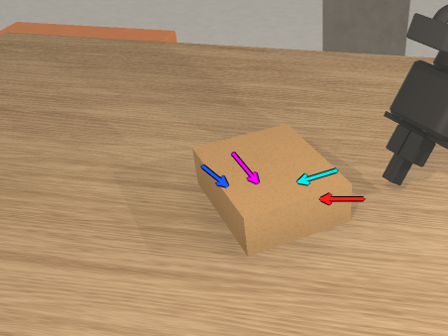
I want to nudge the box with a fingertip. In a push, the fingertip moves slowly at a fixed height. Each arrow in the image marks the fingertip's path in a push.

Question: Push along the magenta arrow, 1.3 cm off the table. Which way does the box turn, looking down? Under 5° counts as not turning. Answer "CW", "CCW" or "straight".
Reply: straight
